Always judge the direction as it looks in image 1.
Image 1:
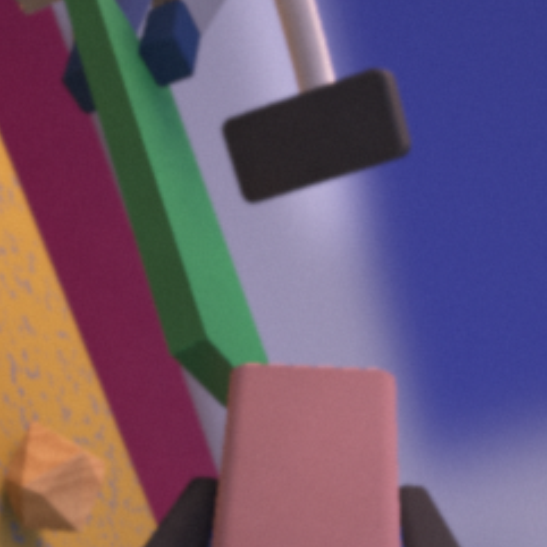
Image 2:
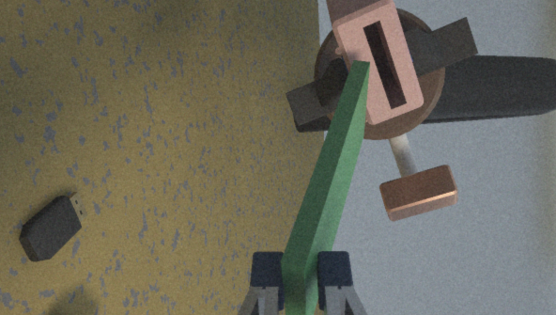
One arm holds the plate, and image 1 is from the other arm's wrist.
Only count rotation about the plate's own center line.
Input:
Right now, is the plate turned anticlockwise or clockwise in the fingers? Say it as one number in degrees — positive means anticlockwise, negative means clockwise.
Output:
-2
